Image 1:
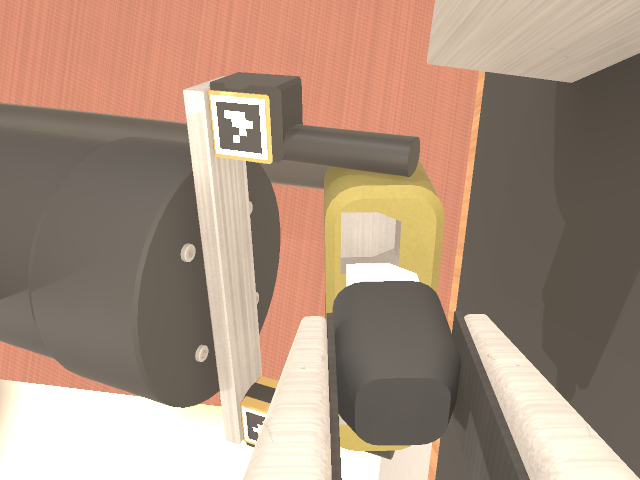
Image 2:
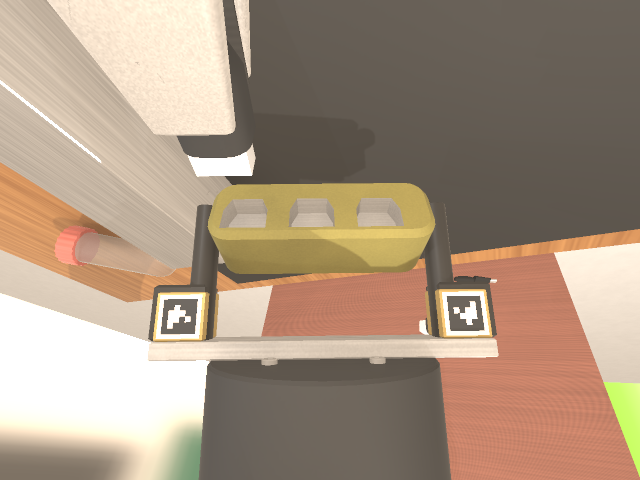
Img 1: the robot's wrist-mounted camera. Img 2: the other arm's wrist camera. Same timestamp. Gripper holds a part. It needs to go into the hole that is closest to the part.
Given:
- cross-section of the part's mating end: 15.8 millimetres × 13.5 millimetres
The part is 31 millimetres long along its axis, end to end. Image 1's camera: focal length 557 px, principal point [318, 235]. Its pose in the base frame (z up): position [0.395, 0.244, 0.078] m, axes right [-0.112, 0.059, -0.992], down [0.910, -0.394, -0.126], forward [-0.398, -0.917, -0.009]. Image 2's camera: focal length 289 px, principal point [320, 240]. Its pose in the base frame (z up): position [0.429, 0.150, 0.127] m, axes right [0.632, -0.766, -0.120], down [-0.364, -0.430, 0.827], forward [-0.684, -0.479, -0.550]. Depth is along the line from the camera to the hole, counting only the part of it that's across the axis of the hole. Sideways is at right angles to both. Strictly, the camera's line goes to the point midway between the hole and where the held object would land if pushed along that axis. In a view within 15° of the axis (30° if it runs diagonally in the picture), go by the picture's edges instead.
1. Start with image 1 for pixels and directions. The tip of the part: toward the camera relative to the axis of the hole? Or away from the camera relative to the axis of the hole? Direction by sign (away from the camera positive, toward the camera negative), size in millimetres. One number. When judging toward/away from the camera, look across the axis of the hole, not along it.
0.0
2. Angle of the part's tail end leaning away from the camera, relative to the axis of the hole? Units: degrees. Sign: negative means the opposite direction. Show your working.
If it were straight, the part would be seen about 34° from end-on
It's seen about 34° from end-on
Its tail end leans 34 - 34 = 0°
Final answer: 0
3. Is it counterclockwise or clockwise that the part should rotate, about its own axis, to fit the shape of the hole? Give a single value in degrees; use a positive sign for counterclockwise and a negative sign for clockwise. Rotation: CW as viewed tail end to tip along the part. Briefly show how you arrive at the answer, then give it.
Across its tip, its midline runs from [346, 298] to [414, 297]
Matched to the hole, that would run from [346, 298] to [414, 297]
So it's rolled about 0°
Final answer: 0
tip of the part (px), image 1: [380, 297]
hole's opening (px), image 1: [370, 243]
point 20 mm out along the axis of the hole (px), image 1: [379, 289]
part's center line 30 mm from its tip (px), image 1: [401, 408]
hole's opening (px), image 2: [244, 212]
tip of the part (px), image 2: [228, 161]
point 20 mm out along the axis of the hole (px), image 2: [231, 169]
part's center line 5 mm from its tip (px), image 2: [224, 147]
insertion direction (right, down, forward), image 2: [0.00, 0.60, 0.80]
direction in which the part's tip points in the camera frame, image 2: [0.00, 0.60, 0.80]
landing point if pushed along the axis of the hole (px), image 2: [244, 212]
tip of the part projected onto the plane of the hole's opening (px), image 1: [370, 243]
